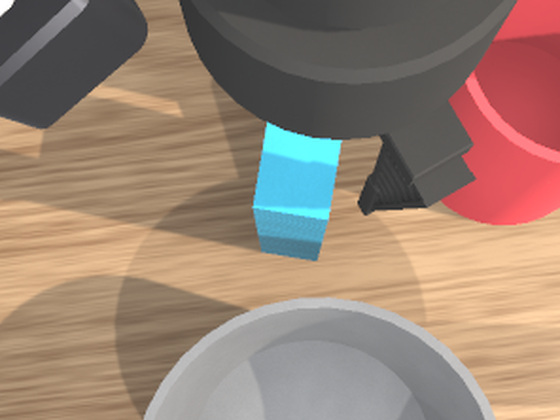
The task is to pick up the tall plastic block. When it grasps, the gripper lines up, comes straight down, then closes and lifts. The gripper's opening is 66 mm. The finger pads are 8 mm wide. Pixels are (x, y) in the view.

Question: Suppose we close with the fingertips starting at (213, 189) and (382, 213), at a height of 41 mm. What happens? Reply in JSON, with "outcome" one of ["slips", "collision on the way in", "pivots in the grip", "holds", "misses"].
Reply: {"outcome": "holds"}
